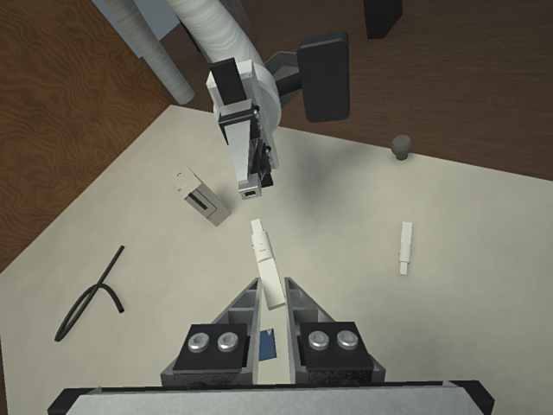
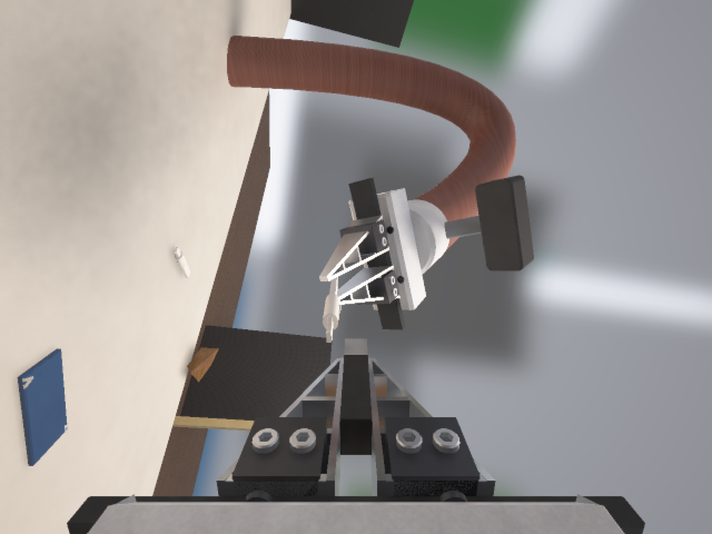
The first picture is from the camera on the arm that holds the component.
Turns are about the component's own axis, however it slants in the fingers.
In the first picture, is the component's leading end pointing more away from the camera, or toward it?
Away
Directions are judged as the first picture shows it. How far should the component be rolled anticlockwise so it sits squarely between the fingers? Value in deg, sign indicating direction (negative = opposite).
-14
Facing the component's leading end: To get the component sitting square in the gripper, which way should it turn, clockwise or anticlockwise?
Anticlockwise
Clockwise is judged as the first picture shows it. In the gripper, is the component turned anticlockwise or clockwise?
Anticlockwise
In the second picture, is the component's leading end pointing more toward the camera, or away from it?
Toward
